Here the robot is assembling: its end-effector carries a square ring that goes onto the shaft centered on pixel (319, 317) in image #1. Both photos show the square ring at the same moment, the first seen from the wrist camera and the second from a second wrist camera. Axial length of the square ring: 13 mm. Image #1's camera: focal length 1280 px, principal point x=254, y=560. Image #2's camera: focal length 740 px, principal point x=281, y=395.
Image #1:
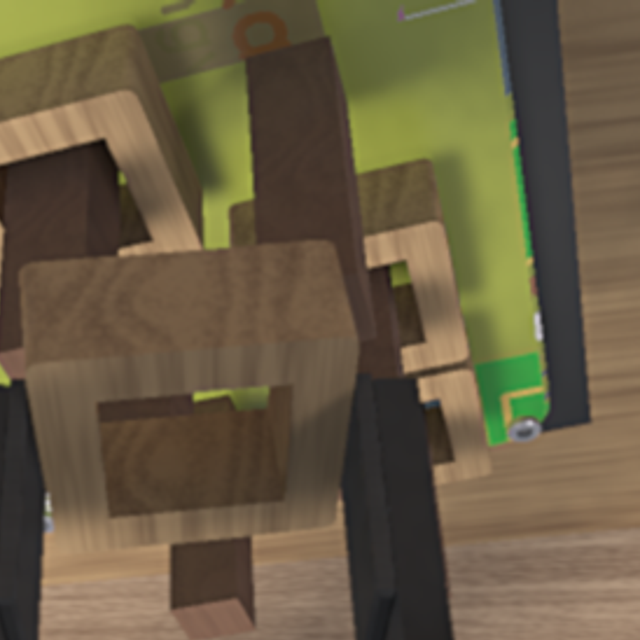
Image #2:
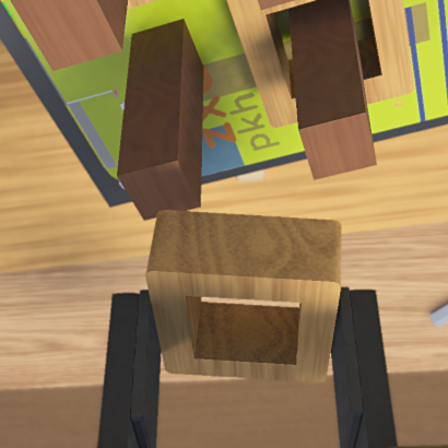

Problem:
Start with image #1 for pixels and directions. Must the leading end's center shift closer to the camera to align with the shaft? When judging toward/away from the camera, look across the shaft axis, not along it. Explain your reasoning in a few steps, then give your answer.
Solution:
Image #1: leading end at x=182, y=358, shaft at x=319, y=317
Image #2: leading end at x=250, y=273, shaft at x=159, y=192
Let g be the gap along the axis, d the offset away from image #1's camera, and s the offset to the right in image #1
s ≈ -15.9 mm
In image #1 it looks 2.8 mm out along the axis: 0.74 g + 0.67 d + 0.05 s = 2.8
In image #2 it looks 12.9 mm out along the axis: 0.69 g - 0.71 d + 0.16 s = 12.9
Solving: g = 13.1 mm, d = -9.1 mm
So: no
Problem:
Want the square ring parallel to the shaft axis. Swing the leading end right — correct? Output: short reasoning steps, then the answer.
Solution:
Leading end at x=182, y=358
10 mm back along its center line: x=192, y=428
If it were straight, that would be at x=183, y=431
The difference has a component of 9.3 px right
At about 9.52 px/mm, that's 9.3 / 9.52 = 1.0 mm
Its rear end leans asin(1.0 / 10) = 6° that way, so its leading end points left
So: yes
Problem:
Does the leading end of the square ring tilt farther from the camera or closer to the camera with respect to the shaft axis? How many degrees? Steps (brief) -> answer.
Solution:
Leading end at x=182, y=358
10 mm back along its center line: x=192, y=428
If it were straight, that would be at x=183, y=431
The difference has a component of 1.5 px closer to the camera
At about 5.84 px/mm, that's 1.5 / 5.84 = 0.3 mm
Its rear end leans asin(0.3 / 10) = 2° that way, so its leading end points farther from the camera
So: farther, 2 degrees
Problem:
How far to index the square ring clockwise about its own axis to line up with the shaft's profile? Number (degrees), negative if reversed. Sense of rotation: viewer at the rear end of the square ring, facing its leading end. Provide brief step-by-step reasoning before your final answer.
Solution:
Across its leading end, its midline runs from x=36, y=370 to x=324, y=345
Matched to the shaft, that would run from x=47, y=398 to x=321, y=316
So it's rolled about 17° clockwise
So: -17
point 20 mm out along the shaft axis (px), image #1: x=331, y=451
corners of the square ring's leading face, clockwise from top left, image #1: x=17, y=261, x=335, y=236, x=315, y=436, x=52, y=461
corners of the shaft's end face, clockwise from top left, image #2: x=116, y=176, x=177, y=160, x=201, y=207, x=143, y=220
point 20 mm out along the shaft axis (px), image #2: x=154, y=274
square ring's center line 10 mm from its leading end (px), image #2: x=245, y=316
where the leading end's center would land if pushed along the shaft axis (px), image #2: x=248, y=222
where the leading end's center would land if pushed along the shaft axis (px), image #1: x=180, y=270
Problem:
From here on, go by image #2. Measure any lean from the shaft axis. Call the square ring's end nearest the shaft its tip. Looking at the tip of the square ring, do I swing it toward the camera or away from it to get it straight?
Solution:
Away
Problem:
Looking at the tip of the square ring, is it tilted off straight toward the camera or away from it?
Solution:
Toward
